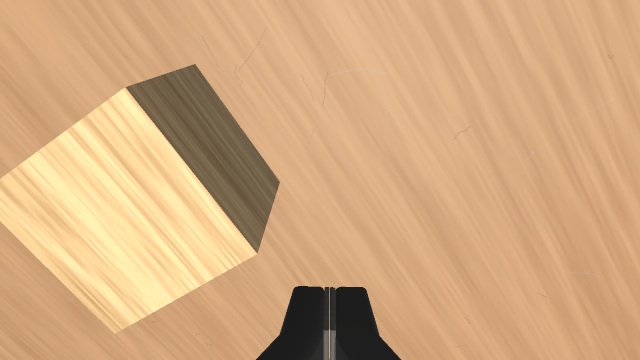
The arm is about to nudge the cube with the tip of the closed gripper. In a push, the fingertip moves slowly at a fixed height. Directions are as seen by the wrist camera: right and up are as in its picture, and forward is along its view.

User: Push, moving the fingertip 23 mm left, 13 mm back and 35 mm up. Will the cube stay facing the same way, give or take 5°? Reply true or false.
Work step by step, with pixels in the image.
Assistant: The push goes from [329, 304] to [248, 189].
In the image, it goes mostly up.
The center of mass is at [158, 187]. Projected to the push's height, it's at [167, 178].
The push's line passes right of the center of mass.
Pushing up, right of the center of mass, turns it counterclockwise.
Answer: false
